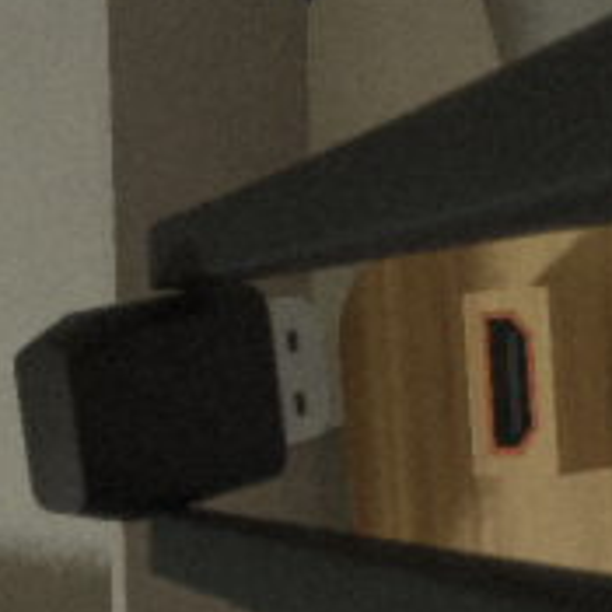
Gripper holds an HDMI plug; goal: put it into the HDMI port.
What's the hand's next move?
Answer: Tilt the HDMI plug's tail end 7° toward the top of the picture, pivoting on its leading end. Move the HDMI plug 3.7 mm toward the bottom of the picture and 2.5 mm away from the viewer. Then slide it straight in.
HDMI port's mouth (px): (509, 382)
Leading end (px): (309, 365)
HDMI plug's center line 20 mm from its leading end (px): (161, 402)
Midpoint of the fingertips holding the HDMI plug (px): (171, 398)
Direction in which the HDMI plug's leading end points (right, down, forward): [0.75, -0.18, 0.63]
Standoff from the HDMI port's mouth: 35.1 mm
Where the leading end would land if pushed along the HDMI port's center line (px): (524, 348)
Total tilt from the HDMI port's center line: 7°
